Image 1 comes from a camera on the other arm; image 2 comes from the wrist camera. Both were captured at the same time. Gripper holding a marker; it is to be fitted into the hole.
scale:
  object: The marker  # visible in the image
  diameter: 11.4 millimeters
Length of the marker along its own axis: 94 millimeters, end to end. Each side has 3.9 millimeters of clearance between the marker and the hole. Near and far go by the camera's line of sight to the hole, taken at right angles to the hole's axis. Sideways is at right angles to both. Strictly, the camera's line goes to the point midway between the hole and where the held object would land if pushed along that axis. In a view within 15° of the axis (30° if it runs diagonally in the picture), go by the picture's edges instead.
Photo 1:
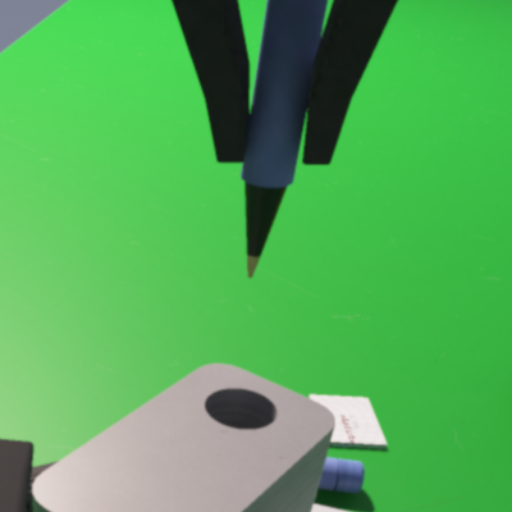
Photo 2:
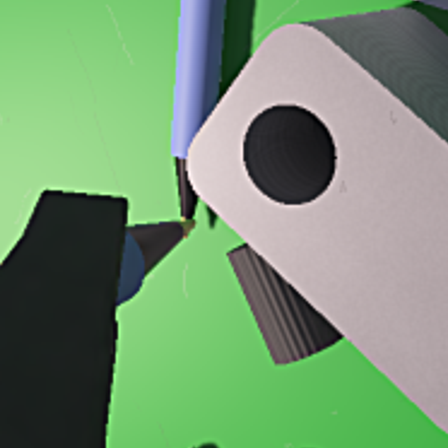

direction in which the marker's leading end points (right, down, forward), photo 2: [0.50, -0.22, 0.84]
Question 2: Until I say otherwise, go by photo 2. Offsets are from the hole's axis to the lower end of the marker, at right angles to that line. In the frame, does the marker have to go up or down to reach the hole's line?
It has to go up in the frame.
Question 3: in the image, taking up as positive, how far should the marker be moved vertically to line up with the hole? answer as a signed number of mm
+4 mm
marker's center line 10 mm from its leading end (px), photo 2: x=160, y=238
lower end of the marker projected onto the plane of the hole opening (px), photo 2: x=293, y=174
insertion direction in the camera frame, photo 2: [0.50, -0.22, 0.84]
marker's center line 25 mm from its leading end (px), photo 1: x=268, y=170
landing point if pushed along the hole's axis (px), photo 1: x=227, y=409
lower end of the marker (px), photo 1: x=250, y=277
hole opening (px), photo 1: x=240, y=408
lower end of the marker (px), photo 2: x=193, y=222
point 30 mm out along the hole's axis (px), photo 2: x=213, y=188
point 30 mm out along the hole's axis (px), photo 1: x=259, y=307
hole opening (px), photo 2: x=288, y=155
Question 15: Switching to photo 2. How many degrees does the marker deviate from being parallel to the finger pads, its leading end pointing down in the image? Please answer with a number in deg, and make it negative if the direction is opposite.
4.8
